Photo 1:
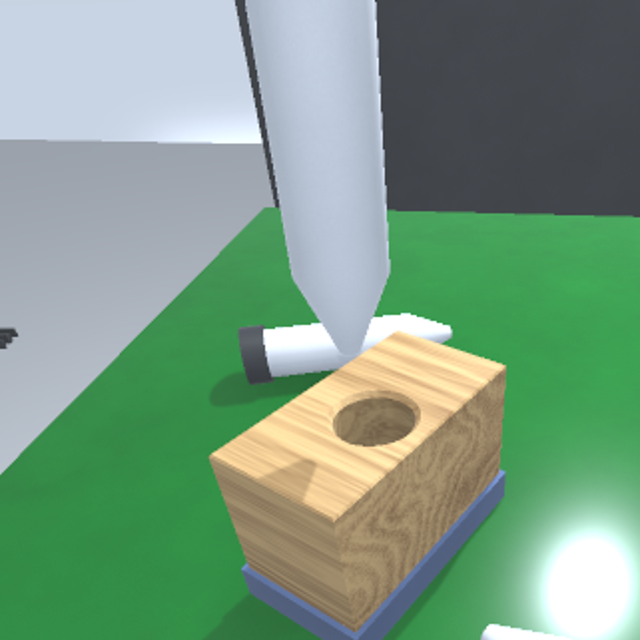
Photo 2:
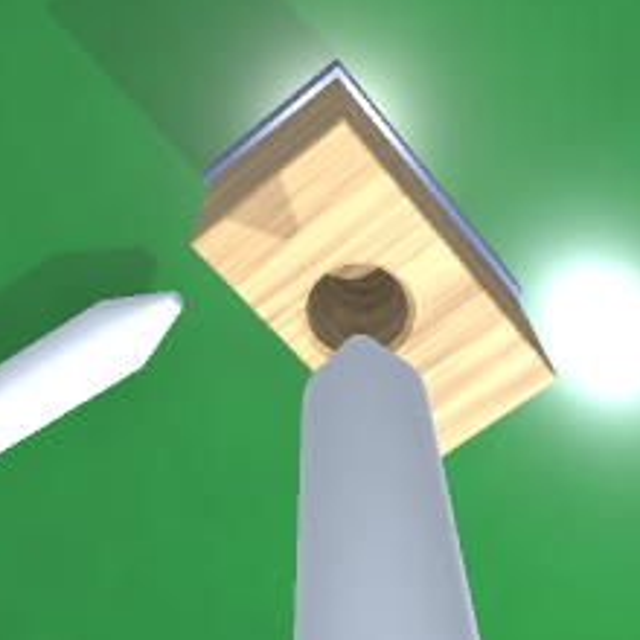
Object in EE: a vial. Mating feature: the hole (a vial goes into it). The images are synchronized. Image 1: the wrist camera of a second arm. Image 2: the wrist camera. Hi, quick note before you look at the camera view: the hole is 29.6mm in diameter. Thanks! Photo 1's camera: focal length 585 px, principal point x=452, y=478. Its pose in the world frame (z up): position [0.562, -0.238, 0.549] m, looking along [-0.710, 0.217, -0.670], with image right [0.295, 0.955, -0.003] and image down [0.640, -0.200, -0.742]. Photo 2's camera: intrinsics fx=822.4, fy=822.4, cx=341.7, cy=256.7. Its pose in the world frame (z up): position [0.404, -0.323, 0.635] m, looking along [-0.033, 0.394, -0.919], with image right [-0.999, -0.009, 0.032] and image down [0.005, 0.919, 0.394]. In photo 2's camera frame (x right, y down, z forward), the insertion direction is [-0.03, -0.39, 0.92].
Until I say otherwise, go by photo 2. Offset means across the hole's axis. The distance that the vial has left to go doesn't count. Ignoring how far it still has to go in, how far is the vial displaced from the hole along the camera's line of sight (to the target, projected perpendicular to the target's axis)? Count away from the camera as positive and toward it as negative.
-5.3 mm
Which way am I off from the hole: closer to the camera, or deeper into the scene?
Closer to the camera.
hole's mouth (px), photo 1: x=373, y=416
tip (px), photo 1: x=349, y=349
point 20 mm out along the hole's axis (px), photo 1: x=368, y=367
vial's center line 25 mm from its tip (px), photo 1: x=341, y=272
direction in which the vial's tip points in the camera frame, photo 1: [-0.02, 0.74, 0.67]
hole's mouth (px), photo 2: x=357, y=313
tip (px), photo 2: x=360, y=346
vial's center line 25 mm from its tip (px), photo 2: x=365, y=403
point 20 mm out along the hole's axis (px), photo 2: x=361, y=348
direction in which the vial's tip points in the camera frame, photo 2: [-0.02, -0.41, 0.91]
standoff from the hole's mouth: 28.1 mm
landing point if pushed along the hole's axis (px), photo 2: x=354, y=296
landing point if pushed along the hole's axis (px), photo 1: x=359, y=420
